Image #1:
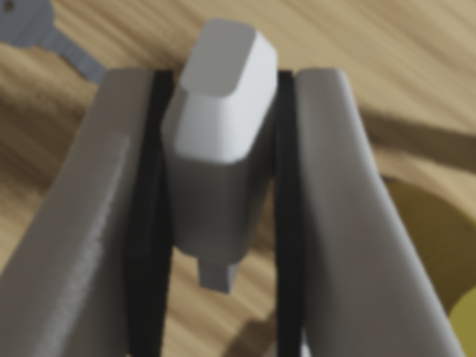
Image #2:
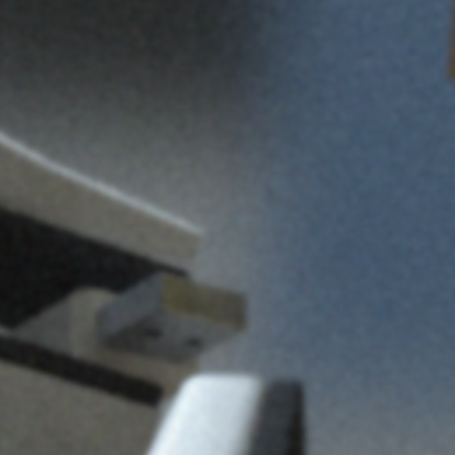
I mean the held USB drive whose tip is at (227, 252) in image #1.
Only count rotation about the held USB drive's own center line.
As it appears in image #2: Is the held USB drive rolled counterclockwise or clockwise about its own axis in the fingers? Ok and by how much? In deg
16 degrees counterclockwise
